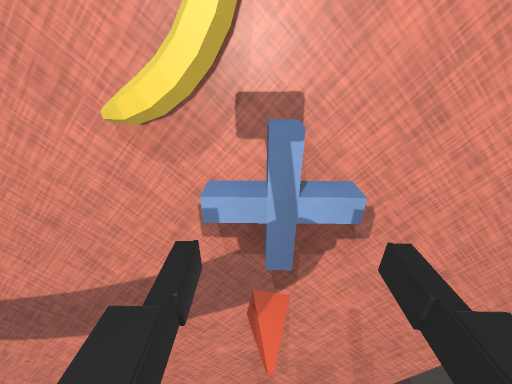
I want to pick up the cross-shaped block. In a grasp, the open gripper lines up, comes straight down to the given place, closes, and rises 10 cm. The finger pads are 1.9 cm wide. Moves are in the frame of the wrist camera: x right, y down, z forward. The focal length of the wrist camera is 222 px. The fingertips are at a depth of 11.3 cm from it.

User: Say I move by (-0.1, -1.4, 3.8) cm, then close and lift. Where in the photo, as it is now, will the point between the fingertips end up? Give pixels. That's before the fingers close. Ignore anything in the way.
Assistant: (280, 217)

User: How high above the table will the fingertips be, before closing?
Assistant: 3.3 cm

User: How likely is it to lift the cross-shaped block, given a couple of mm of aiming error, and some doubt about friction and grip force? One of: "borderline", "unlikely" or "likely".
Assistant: unlikely

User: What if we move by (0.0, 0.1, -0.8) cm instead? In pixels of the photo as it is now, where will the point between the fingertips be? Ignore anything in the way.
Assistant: (293, 261)

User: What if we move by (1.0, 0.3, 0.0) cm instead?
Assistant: (310, 261)
